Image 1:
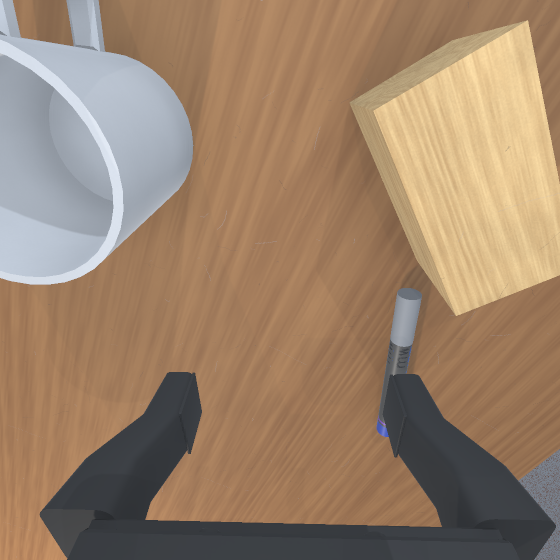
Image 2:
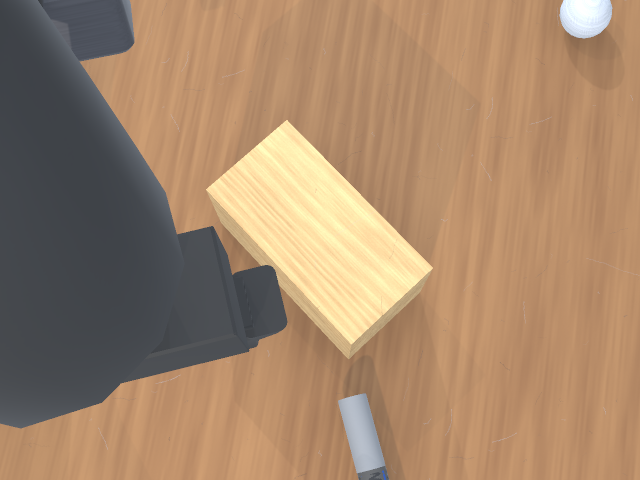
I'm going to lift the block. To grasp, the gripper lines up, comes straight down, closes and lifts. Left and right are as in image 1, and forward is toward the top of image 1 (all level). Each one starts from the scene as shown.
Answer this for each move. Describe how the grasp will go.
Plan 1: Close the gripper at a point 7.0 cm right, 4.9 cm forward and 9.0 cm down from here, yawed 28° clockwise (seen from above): A finger hits the block on the way in.
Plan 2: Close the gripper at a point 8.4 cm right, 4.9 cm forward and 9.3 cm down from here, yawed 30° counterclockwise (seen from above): It's held firmly, and lifts cleanly.
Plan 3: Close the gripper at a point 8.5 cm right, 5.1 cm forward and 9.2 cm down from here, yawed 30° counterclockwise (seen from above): It's held firmly, and lifts cleanly.
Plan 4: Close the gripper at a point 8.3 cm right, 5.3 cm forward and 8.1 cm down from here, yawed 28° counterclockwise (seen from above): It's held firmly, and lifts cleanly.
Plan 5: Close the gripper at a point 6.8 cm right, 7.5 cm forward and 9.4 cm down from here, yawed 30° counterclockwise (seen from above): It's held firmly, and lifts cleanly.
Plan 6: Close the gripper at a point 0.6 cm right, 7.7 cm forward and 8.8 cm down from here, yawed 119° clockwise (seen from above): The fingers miss it, and close on air.
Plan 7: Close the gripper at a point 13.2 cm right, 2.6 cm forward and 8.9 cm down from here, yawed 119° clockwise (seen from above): It slips out as the fingers close.
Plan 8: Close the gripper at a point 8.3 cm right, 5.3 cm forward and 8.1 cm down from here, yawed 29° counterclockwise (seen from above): It's held firmly, and lifts cleanly.
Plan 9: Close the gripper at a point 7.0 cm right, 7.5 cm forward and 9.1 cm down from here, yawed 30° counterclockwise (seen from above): It's held firmly, and lifts cleanly.
